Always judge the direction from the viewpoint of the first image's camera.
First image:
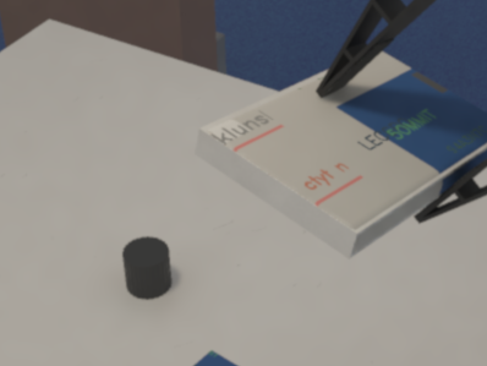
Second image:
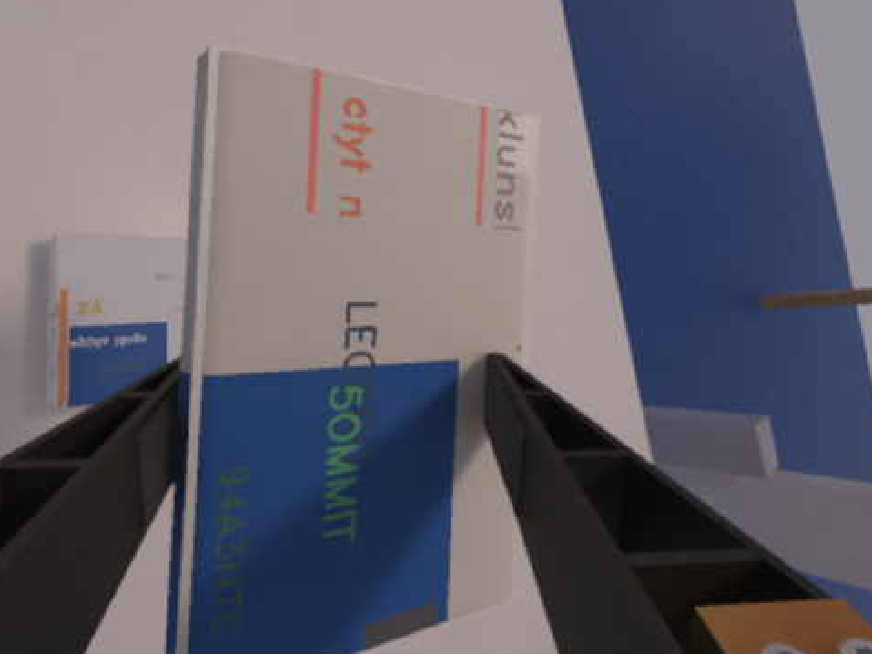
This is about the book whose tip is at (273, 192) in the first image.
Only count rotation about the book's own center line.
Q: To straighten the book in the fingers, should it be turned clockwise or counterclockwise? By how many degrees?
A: Clockwise, 25°
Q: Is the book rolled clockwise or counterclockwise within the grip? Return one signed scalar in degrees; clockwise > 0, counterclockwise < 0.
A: -25
